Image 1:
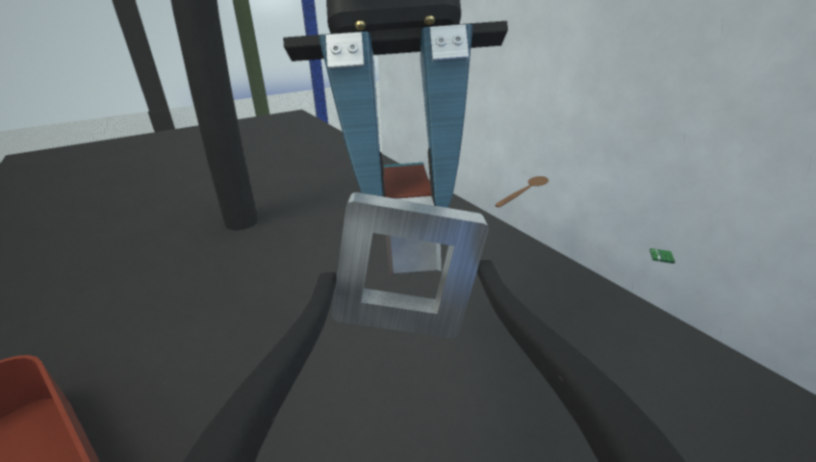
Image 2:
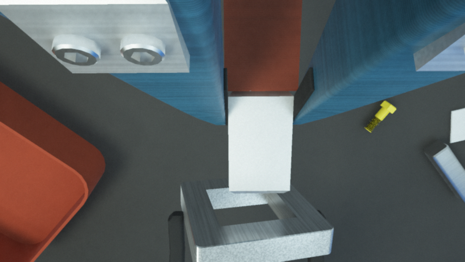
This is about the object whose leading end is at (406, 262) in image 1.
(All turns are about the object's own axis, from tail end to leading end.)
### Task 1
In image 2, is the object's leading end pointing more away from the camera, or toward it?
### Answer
Toward

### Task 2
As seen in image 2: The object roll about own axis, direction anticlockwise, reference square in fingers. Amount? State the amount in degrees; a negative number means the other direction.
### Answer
14.3

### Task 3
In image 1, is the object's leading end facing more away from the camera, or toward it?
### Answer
Away
